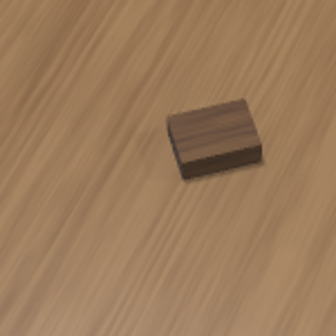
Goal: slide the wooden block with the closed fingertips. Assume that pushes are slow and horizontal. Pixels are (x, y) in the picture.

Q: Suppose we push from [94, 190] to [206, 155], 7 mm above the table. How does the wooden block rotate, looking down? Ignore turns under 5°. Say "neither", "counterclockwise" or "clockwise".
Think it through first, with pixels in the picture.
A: In the picture, it goes mostly right.
The center of mass is at [214, 139].
The push's line passes below the center of mass.
Pushing right, below the center of mass, turns it counterclockwise.
Answer: counterclockwise
